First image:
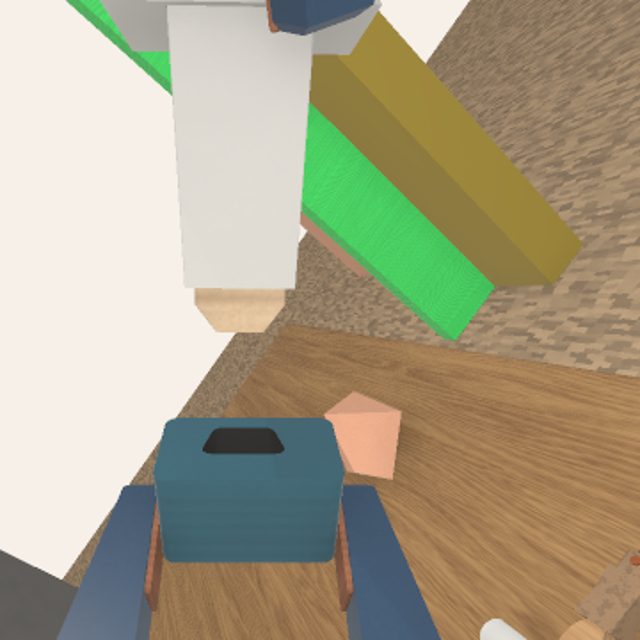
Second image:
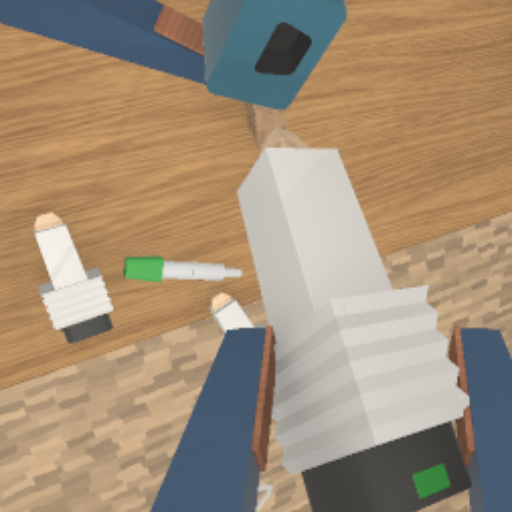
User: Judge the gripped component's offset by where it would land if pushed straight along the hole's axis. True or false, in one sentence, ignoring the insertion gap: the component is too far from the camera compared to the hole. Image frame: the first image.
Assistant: False, it is not too far from the camera.
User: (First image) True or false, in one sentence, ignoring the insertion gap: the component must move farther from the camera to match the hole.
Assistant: True, it must move farther from the camera.
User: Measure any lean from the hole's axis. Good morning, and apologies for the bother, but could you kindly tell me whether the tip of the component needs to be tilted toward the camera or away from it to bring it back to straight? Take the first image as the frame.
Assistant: Away
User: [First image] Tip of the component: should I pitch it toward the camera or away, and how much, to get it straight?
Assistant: Away, 11°
